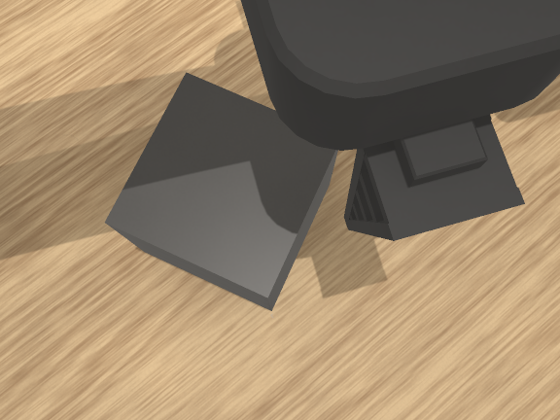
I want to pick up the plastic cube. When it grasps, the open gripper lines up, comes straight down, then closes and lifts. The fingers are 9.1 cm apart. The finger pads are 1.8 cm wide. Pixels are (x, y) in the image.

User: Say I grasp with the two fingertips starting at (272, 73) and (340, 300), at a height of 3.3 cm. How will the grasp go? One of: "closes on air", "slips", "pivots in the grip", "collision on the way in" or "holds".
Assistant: slips
